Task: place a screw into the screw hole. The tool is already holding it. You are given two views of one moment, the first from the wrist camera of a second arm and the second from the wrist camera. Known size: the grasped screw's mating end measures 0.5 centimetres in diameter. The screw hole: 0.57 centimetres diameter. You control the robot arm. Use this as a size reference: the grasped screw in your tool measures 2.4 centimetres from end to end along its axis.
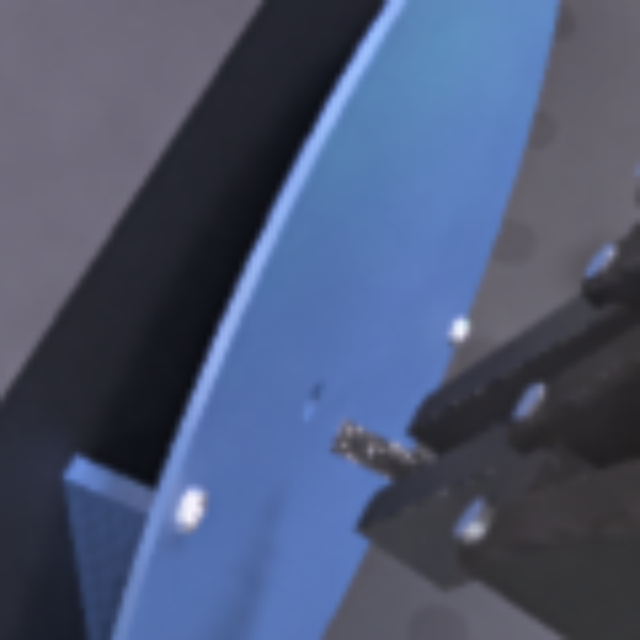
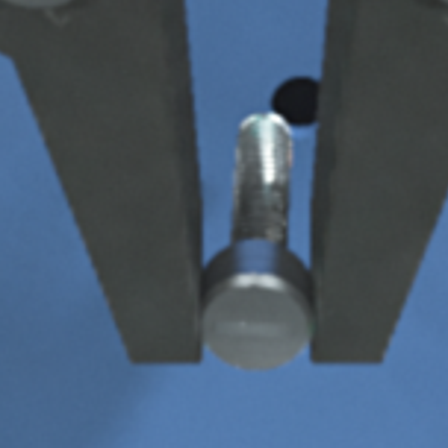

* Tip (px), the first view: [338, 435]
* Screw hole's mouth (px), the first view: [312, 401]
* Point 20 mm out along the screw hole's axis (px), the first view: [451, 460]
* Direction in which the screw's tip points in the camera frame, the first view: [-0.88, -0.44, 0.20]
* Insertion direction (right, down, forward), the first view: [-0.89, -0.40, 0.20]
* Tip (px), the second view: [264, 139]
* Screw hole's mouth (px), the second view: [300, 107]
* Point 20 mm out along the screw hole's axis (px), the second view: [304, 256]
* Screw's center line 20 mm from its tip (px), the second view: [256, 297]
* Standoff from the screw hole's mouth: 5 mm
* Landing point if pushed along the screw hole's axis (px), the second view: [264, 102]
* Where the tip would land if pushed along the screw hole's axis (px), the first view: [301, 419]
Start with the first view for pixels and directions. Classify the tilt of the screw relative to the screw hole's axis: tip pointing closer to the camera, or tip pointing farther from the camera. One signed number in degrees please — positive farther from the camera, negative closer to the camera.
0
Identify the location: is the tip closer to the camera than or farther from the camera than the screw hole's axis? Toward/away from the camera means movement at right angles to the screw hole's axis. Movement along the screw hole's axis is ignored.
Closer
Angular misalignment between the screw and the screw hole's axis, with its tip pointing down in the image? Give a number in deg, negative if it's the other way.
-2
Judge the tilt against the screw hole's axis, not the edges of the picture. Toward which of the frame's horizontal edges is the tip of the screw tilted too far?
Toward the top edge
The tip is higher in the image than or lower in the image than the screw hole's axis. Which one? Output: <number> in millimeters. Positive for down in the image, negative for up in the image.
+3
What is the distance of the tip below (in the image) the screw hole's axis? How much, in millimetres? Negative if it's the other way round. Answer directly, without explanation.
+3
